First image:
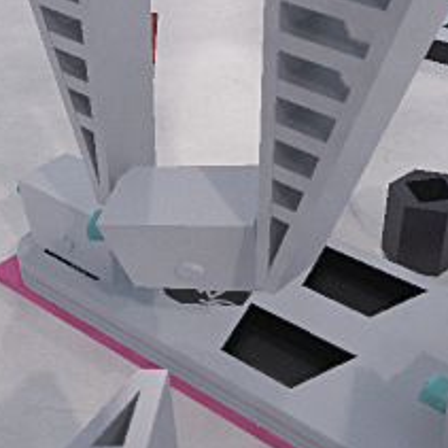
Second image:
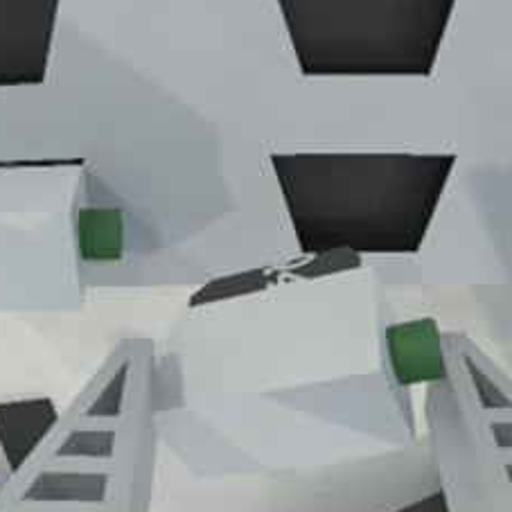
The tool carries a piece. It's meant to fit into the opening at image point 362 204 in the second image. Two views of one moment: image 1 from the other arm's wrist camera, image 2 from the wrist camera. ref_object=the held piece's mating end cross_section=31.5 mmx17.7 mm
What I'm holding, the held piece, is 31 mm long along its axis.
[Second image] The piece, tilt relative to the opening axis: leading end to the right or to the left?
right
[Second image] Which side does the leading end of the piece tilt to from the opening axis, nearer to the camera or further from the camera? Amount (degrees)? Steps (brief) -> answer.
Leading end at (293, 290)
30 mm back along its center line: (280, 428)
If it were straight, that would be at (299, 391)
The difference has a component of 38.8 px further from the camera
At about 5.13 px/mm, that's 38.8 / 5.13 = 7.6 mm
Its tail end leans asin(7.6 / 30) = 15° that way, so its leading end points nearer to the camera
So: nearer, 15°
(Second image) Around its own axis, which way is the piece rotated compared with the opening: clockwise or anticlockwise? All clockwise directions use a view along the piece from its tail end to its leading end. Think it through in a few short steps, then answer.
Across its leading end, its midline runs from (230, 305) to (359, 275)
Matched to the opening, that would run from (224, 286) to (363, 294)
So it's rolled about 22° anticlockwise
So: anticlockwise
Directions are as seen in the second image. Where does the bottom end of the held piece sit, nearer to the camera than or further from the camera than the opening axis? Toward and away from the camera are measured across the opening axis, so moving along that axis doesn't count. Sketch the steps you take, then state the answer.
The second image: leading end at (293, 290), opening at (362, 204)
The first image: leading end at (219, 283), opening at (279, 348)
Let g be the gap along the axis, d the offset away from the second image's camera, and s the offset to the right in the second image
s ≈ -15.3 mm
In the second image it looks 11.8 mm out along the axis: 0.43 g + 0.9 d + 0.09 s = 11.8
In the first image it looks 15.9 mm out along the axis: 0.75 g - 0.6 d - 0.29 s = 15.9
Solving: g = 19.5 mm, d = 5.3 mm
So: further
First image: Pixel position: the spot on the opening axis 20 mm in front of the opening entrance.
(281, 289)
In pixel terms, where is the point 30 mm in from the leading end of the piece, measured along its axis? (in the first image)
(185, 196)
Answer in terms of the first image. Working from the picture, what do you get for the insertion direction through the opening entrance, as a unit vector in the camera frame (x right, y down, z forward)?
[0.01, 0.77, 0.64]
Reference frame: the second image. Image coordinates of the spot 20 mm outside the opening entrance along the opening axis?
(374, 252)
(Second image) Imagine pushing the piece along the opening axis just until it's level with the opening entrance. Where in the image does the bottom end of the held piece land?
(290, 240)
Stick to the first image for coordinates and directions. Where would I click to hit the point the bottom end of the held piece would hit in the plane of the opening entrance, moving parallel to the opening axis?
(220, 340)
